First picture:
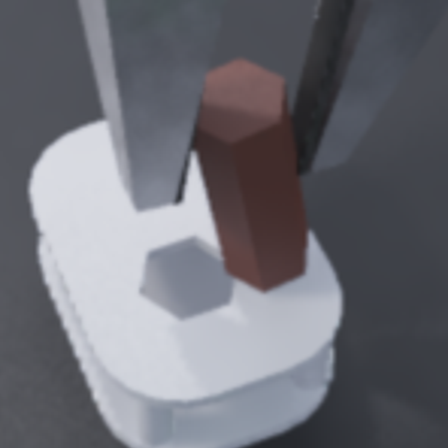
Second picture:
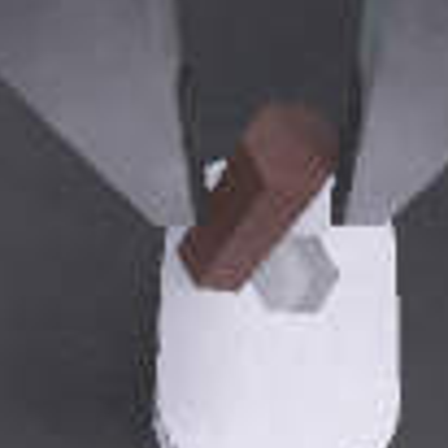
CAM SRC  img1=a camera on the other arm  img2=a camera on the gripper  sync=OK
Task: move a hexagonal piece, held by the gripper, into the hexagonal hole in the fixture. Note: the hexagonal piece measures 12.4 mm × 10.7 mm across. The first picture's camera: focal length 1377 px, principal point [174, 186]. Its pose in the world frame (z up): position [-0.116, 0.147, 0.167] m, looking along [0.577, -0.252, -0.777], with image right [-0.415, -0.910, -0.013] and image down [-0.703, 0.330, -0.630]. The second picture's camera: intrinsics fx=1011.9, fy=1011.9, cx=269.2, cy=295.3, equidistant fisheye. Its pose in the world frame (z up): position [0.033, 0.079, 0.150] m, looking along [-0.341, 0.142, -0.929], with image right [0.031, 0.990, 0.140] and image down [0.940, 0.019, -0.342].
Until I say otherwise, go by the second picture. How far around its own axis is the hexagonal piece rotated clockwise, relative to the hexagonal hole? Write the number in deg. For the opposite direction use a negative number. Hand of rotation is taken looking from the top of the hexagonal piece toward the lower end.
-1
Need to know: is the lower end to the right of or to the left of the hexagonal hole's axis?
Left
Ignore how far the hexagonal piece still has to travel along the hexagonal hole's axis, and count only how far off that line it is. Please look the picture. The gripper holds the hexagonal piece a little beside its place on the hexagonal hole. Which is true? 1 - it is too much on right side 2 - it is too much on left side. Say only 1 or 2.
2
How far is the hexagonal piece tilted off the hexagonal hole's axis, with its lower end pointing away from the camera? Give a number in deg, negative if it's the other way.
-3
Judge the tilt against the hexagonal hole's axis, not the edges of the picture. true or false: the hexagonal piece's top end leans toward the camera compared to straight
false
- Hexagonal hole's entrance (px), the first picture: [188, 277]
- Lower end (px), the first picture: [267, 254]
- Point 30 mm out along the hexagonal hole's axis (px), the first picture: [187, 128]
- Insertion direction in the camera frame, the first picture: [0.01, 0.63, 0.78]
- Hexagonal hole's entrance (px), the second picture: [292, 272]
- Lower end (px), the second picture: [217, 255]
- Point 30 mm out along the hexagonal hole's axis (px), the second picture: [333, 178]
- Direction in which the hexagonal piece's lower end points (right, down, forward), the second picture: [-0.30, 0.33, 0.89]
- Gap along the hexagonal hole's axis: 1 mm
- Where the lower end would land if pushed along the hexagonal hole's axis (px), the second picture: [216, 258]
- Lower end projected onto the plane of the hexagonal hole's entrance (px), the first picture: [267, 259]
